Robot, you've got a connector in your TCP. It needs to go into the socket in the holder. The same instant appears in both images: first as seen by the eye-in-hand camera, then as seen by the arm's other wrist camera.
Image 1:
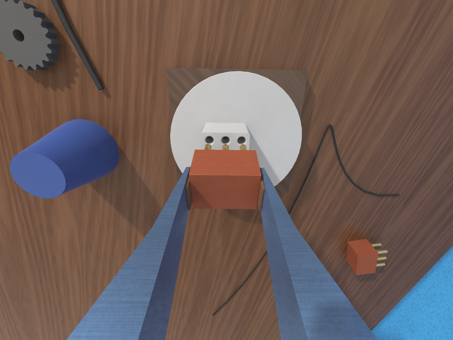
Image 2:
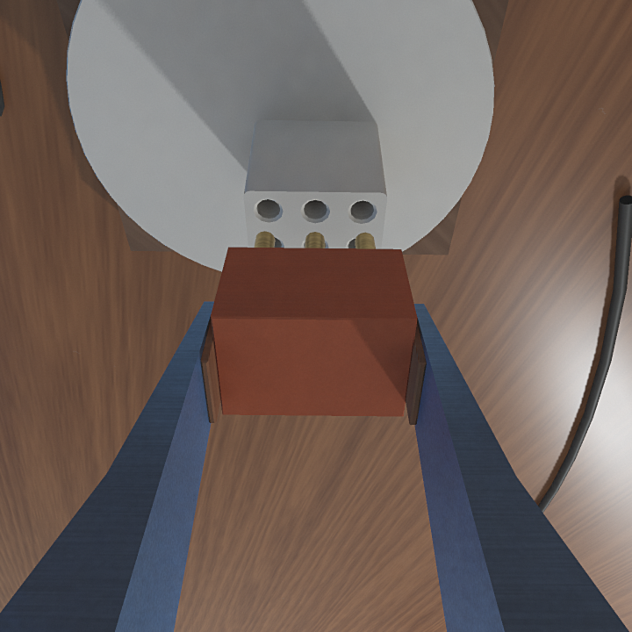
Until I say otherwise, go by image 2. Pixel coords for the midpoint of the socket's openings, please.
(315, 229)

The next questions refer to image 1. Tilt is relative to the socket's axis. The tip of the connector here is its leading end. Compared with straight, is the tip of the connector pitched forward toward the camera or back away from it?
The tip is pitched forward toward the camera.

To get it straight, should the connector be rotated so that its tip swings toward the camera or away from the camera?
Away from the camera

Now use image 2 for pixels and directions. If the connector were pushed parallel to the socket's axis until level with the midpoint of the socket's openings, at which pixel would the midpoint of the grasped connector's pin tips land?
(315, 229)

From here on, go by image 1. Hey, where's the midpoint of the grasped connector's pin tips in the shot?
(225, 154)

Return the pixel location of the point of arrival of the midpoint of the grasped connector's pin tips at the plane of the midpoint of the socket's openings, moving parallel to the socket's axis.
(225, 148)

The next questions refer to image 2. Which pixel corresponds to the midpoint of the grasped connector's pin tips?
(314, 261)

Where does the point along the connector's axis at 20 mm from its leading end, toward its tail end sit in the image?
(314, 309)

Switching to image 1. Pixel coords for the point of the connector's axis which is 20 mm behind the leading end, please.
(225, 171)

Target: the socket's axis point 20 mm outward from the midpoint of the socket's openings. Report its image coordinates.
(225, 157)

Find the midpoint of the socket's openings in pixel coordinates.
(225, 148)

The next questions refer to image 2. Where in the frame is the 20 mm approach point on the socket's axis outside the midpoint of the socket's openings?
(314, 283)

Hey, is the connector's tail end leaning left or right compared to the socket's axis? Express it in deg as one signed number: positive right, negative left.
0

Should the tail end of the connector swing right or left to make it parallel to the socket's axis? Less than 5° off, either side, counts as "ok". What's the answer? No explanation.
ok
